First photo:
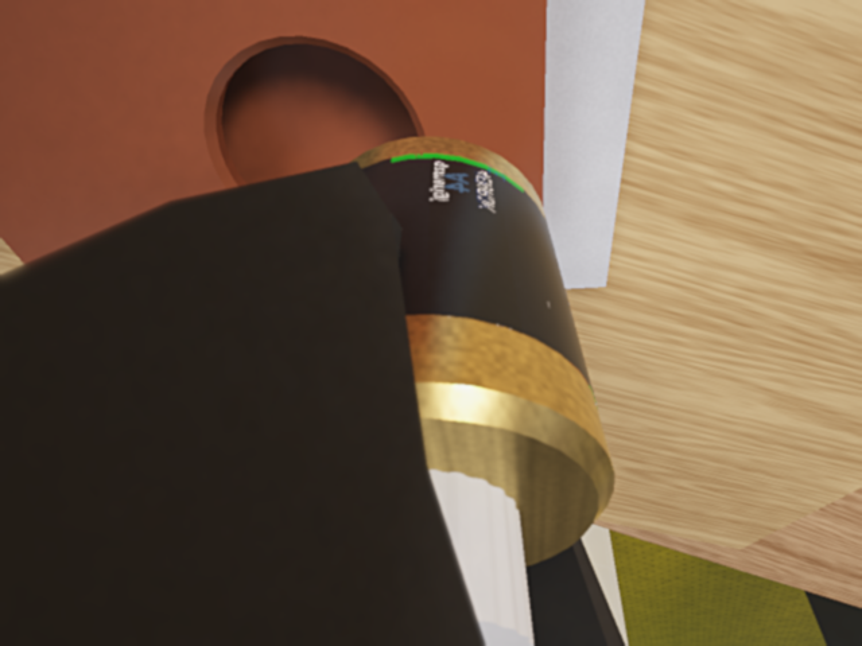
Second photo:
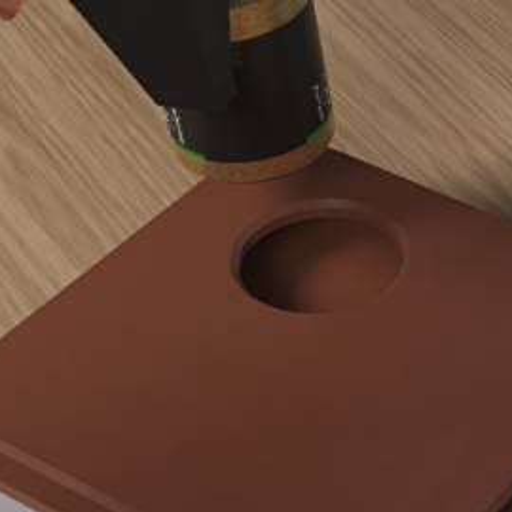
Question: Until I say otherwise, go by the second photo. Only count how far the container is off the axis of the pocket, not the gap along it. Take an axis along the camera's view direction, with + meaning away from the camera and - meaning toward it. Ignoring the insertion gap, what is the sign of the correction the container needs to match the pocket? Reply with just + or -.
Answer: -
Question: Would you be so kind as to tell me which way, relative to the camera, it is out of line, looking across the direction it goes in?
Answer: Away from the camera
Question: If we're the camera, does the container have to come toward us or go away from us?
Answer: toward us
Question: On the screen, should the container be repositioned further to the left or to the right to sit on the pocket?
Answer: It should be repositioned further to the right.
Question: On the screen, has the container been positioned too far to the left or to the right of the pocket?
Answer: It has been positioned too far to the left.
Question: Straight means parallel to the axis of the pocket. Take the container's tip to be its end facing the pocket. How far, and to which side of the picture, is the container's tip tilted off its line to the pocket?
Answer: 3° to the right
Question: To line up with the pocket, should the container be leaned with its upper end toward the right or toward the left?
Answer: Its upper end should be leaned toward the right.
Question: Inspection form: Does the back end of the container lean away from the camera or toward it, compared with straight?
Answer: The back end leans 2° away from the camera.
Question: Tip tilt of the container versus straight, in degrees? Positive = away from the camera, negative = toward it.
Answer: -2°
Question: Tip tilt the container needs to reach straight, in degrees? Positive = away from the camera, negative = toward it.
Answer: +2°
